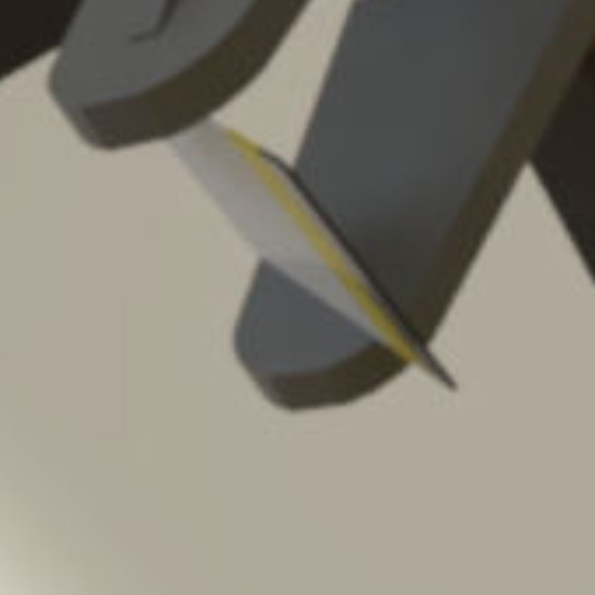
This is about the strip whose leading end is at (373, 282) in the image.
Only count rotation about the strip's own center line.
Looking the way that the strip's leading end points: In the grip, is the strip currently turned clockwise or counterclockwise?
clockwise
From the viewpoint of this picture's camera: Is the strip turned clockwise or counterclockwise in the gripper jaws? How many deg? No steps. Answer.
counterclockwise, 4.6 degrees
